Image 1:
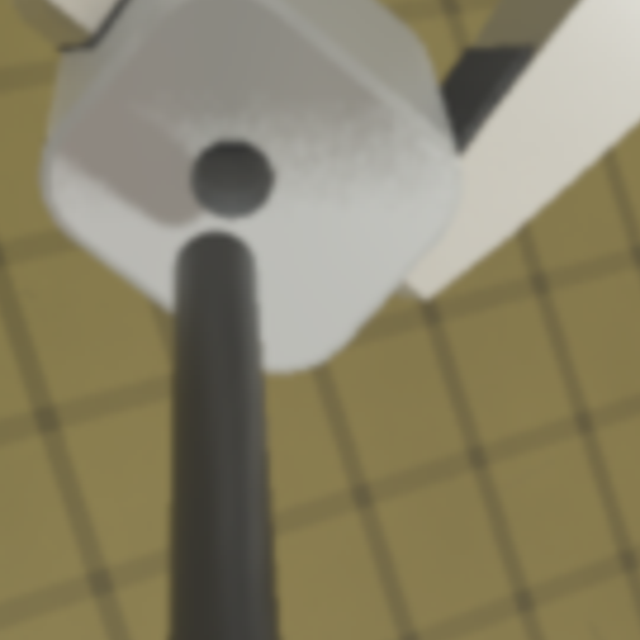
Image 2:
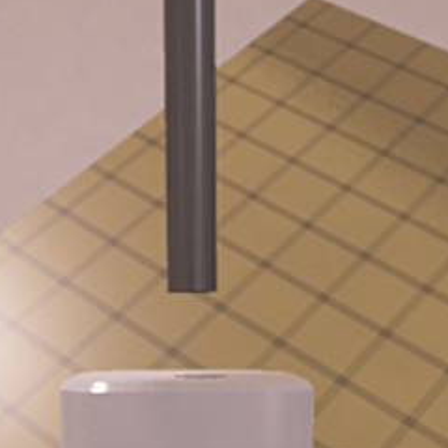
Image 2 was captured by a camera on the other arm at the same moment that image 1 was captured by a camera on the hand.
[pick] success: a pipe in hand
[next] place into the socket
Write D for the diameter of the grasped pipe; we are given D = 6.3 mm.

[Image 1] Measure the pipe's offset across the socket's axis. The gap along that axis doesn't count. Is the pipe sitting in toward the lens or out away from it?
out
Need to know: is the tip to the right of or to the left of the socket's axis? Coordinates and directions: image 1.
left
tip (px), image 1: (215, 269)
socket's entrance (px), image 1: (232, 179)
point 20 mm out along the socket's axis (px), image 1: (235, 280)
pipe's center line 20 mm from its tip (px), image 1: (218, 387)
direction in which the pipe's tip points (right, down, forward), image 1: [-0.04, -0.53, 0.85]
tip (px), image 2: (192, 292)
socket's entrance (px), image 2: (200, 376)
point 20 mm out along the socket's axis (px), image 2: (200, 209)
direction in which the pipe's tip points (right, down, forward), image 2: [0.01, 0.99, 0.14]
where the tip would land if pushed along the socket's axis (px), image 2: (192, 374)
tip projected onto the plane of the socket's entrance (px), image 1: (215, 218)
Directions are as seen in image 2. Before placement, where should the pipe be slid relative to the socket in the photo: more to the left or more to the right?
It should be slid more to the right.
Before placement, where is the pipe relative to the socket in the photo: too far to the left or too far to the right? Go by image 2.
It's too far to the left.
